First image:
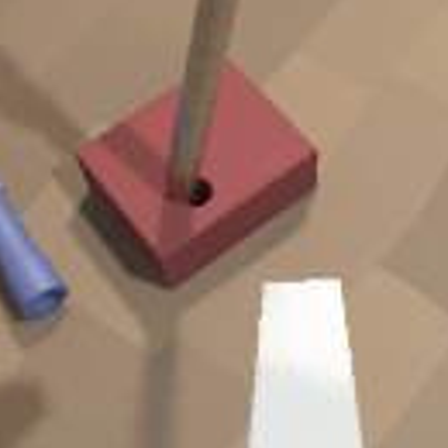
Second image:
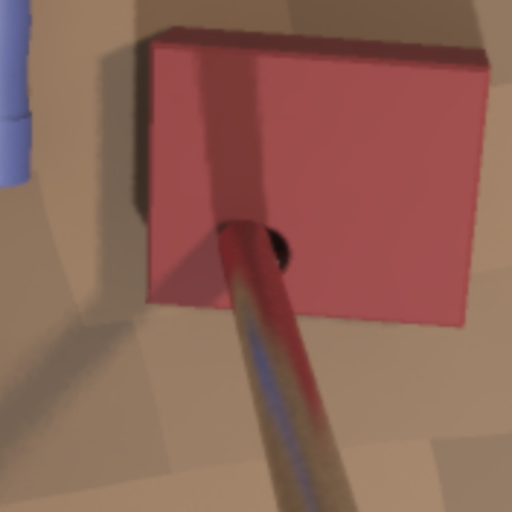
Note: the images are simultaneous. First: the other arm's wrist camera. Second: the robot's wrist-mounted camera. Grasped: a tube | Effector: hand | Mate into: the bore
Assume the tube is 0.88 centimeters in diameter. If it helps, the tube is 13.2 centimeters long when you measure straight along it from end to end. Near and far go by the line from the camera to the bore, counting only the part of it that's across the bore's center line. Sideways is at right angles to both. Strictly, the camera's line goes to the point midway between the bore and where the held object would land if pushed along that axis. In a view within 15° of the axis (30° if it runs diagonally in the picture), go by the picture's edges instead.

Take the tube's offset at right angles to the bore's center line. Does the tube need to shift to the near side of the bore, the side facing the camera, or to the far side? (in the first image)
near
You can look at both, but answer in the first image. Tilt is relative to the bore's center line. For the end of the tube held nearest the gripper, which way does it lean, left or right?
right
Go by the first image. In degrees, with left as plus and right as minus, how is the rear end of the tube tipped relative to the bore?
-13°
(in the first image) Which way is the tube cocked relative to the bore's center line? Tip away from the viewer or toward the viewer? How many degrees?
Toward, 1°
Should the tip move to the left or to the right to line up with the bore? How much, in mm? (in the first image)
Right, 3.5 mm
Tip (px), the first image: (180, 184)
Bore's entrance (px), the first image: (195, 191)
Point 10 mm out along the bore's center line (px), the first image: (191, 173)
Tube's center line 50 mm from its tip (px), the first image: (204, 67)
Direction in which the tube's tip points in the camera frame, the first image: [-0.22, 0.44, 0.87]
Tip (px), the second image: (244, 244)
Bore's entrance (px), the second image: (261, 253)
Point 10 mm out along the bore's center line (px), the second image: (255, 270)
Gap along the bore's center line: 3.7 mm
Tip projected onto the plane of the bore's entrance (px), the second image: (246, 238)
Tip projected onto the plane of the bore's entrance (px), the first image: (182, 190)
